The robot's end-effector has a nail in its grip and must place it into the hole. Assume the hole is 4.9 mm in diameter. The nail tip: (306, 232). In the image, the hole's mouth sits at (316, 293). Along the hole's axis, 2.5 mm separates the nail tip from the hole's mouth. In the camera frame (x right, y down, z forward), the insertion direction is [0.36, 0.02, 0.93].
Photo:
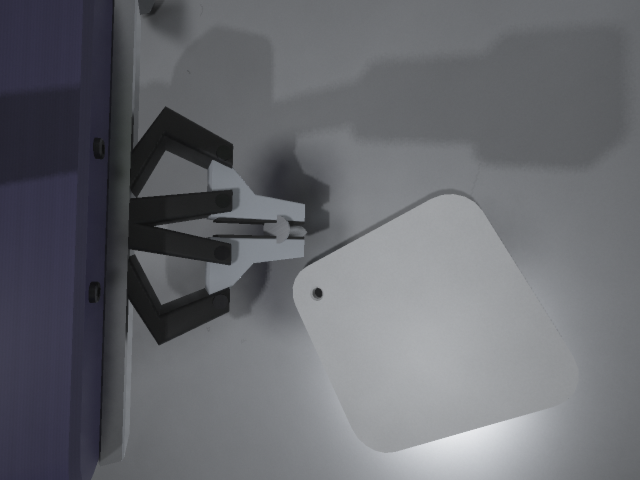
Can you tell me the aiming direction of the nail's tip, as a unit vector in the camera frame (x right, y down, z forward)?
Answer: [0.35, 0.02, 0.93]
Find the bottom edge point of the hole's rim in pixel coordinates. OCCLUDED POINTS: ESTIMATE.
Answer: (317, 299)
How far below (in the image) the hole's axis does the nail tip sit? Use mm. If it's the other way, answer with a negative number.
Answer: -26.7
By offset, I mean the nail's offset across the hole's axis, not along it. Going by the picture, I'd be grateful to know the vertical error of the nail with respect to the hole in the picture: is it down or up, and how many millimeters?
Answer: Up, 26.7 mm
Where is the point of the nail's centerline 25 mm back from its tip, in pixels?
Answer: (279, 229)
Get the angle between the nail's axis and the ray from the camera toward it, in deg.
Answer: 23°
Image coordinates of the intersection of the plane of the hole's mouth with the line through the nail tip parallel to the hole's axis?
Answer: (308, 232)
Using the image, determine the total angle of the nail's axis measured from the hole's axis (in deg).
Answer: 0°
